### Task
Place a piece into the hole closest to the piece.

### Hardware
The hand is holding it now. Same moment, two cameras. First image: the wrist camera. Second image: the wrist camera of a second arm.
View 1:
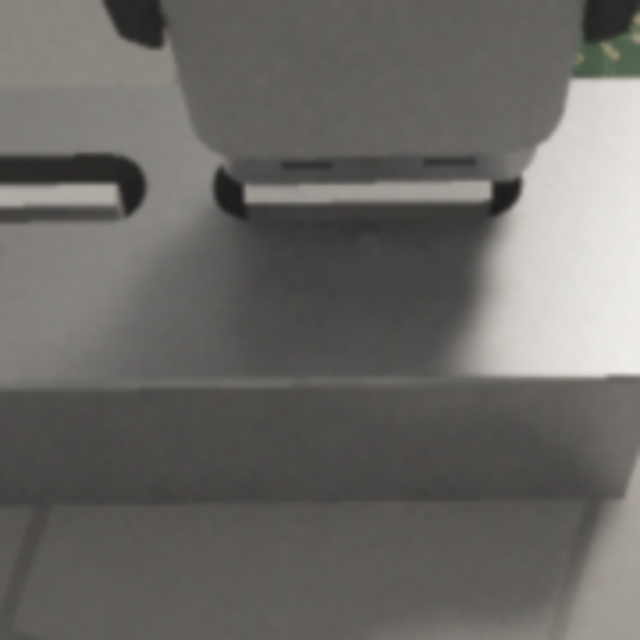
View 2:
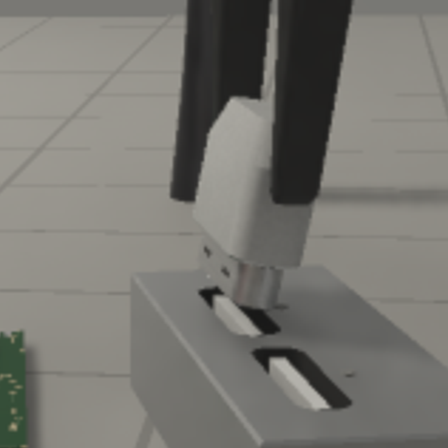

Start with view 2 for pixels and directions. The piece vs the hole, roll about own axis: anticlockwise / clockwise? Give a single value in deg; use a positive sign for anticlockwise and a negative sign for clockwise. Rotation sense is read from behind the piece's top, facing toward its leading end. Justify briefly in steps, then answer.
Across its leading end, its midline runs from (212, 281) to (256, 287)
Matched to the hole, that would run from (212, 281) to (256, 287)
So it's rolled about 0°
Answer: 0

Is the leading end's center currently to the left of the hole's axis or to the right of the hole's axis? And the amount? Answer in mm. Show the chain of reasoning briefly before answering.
Leading end at (234, 284), hole at (237, 310)
Gap along the axis ≈ 3.7 mm
Pushed straight in, it lands at (233, 308)
Its miss has a component of 3.9 px to the left
Scale that way ≈ 6.79 px/mm
Offset = 3.9 / 6.79 = 0.6 mm
Answer: left, 0.6 mm

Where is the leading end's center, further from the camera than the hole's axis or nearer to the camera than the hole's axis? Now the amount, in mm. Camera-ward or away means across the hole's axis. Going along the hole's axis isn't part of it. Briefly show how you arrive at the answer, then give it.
View 2: leading end at (234, 284), hole at (237, 310)
View 1: leading end at (378, 147), hole at (368, 184)
Let g be the gap along the axis, d the offset away from view 2's camera, and s the offset to the right in view 2
s ≈ -0.6 mm
In view 2 it looks 3.8 mm out along the axis: 0.97 g + 0.24 d = 3.8
In view 1 it looks 1.0 mm across the axis (right is positive): 0.97 d - 0.23 s = 1.0
Solving: g = 3.7 mm, d = 0.9 mm
Answer: further, 0.9 mm
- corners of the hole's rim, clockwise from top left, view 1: (214, 152), (520, 148), (522, 217), (214, 220)
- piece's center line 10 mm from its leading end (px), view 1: (375, 64)
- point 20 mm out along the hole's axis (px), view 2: (240, 176)
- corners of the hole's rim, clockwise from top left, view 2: (193, 288), (239, 286), (286, 334), (235, 336)
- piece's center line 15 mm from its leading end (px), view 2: (255, 186)
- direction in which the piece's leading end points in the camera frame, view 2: [-0.17, 0.95, 0.27]
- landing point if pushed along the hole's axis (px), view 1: (378, 181)

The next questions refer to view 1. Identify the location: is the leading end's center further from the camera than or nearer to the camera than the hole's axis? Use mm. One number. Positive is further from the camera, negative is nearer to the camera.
+0.4

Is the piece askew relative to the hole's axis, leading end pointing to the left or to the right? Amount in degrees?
right, 1°
